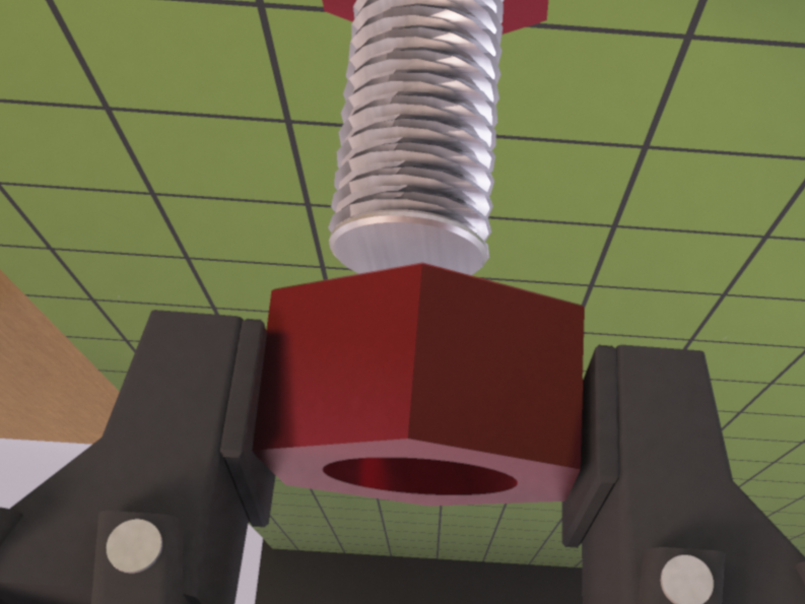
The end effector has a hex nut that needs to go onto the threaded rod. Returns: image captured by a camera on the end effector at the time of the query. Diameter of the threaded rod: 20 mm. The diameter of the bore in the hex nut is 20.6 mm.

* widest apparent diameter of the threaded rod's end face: 149 px
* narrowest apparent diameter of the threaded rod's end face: 62 px

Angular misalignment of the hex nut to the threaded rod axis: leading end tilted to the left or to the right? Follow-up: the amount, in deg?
0°

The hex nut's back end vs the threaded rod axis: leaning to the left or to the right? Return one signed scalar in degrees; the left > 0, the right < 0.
0

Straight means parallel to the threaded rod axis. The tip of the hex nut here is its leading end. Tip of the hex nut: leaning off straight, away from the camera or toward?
Toward

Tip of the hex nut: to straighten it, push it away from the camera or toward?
Away

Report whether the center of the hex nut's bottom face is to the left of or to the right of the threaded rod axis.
right

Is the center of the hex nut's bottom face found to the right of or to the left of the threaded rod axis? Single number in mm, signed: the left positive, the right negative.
-3
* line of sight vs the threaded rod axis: 66°
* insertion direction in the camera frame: [0.05, -0.94, 0.34]
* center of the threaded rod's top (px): (408, 255)
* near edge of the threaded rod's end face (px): (409, 222)
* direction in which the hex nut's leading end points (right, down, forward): [0.06, -0.95, 0.31]
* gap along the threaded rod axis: 12 mm
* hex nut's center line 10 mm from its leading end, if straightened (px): (425, 412)

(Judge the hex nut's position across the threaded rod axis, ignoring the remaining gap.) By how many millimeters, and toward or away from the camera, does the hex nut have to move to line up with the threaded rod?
8 mm away from the camera.

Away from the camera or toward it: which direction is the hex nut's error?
Toward the camera.
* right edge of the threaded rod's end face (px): (482, 262)
